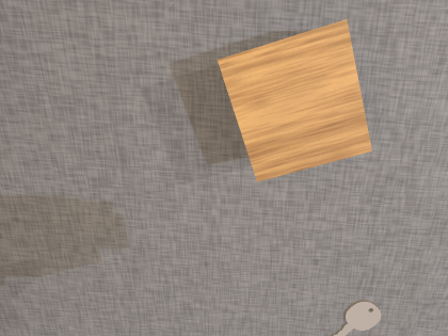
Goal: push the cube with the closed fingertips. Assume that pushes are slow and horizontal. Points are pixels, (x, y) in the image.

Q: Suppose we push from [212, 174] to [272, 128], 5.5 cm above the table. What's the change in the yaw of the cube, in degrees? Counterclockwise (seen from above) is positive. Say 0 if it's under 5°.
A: 0

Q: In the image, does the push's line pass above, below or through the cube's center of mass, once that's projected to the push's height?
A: Through it

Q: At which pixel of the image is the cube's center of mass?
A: [297, 100]

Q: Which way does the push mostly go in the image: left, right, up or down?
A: right
